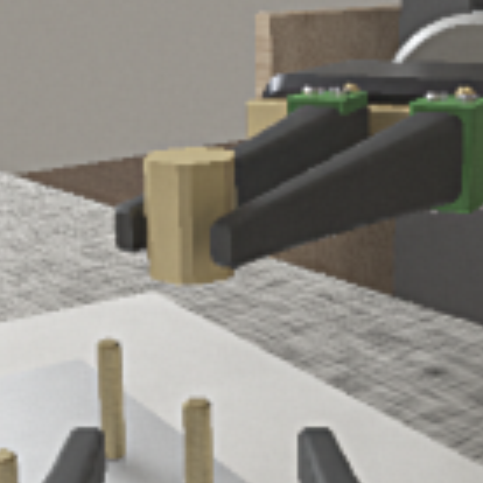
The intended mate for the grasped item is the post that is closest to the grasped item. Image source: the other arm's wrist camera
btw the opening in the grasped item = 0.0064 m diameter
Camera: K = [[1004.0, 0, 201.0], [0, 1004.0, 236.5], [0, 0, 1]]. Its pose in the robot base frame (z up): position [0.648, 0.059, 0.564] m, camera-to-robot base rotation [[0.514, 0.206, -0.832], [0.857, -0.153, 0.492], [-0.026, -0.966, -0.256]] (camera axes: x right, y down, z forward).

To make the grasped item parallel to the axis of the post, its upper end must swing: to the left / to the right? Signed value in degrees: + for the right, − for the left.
0
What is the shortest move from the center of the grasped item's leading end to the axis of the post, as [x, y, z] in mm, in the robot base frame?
[0.0, 0.0, 0.0]
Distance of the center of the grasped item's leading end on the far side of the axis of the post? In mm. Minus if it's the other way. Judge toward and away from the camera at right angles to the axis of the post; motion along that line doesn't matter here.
0.0
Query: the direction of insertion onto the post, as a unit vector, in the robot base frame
[0.00, 0.00, -1.00]
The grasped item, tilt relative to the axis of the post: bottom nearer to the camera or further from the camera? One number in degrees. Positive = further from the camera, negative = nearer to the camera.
0
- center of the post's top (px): (196,401)
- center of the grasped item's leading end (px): (193,272)
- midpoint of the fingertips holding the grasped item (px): (170,238)
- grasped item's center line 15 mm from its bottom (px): (191,197)
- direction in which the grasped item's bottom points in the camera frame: [0.03, 0.97, 0.26]
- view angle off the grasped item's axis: 73°
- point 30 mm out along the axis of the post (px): (192,258)
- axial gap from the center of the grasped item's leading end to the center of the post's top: 27.0 mm
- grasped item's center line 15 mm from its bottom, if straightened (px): (191,197)
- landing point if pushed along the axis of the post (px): (196,401)
